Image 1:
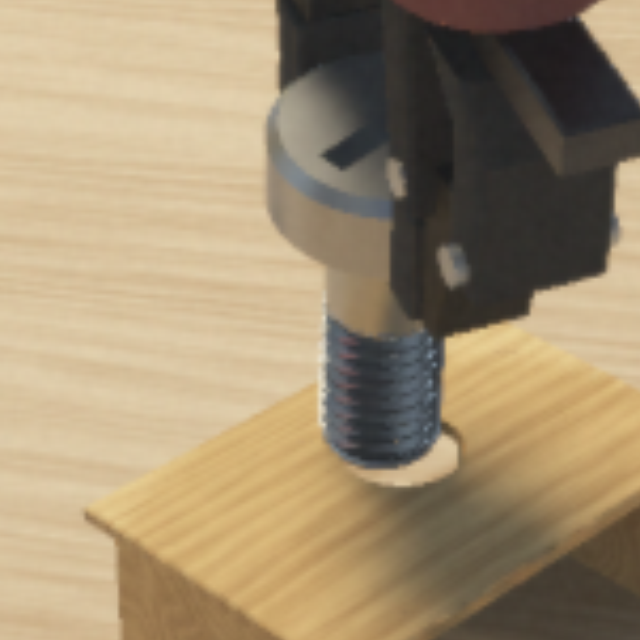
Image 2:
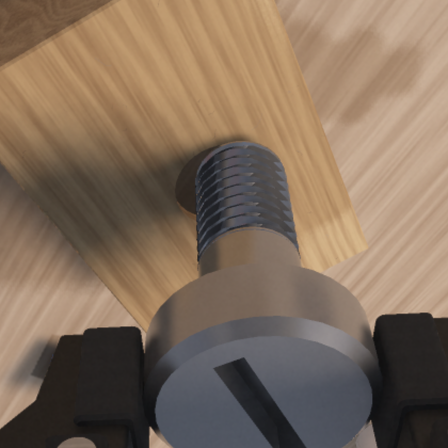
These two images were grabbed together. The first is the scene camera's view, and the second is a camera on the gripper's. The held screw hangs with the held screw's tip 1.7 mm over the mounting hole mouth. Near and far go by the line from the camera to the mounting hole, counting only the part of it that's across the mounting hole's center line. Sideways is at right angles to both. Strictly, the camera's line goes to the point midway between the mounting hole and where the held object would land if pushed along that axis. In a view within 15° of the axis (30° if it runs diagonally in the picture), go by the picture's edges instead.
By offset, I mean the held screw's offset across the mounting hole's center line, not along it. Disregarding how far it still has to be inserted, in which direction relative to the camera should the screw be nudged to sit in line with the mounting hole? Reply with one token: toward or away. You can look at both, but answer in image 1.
toward
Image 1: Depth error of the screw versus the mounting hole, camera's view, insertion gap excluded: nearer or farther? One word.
farther
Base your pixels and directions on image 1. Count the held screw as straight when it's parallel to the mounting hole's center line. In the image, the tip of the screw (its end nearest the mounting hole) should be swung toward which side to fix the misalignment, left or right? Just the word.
right
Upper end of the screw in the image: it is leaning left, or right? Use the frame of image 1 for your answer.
right
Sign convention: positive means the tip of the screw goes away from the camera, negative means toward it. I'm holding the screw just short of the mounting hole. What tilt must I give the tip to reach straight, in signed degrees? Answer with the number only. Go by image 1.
-12.3
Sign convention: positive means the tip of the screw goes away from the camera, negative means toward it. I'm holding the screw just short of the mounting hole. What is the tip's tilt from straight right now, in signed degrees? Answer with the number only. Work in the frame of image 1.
12.3
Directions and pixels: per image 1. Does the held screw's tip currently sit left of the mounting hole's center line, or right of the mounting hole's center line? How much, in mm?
2.9 mm left
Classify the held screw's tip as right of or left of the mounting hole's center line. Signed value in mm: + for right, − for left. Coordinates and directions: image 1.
-2.9
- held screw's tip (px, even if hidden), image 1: [379, 428]
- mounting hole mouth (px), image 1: [402, 448]
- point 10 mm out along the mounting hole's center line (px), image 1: [401, 381]
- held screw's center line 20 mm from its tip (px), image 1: [384, 314]
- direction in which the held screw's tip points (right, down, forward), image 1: [-0.04, 0.82, 0.56]
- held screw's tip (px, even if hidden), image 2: [240, 179]
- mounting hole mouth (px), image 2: [220, 185]
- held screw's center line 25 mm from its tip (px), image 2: [250, 275]
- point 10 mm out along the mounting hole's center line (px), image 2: [236, 221]
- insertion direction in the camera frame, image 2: [-0.26, -0.74, 0.63]
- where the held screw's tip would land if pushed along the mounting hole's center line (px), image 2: [237, 173]
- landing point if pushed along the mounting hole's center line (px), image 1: [379, 439]
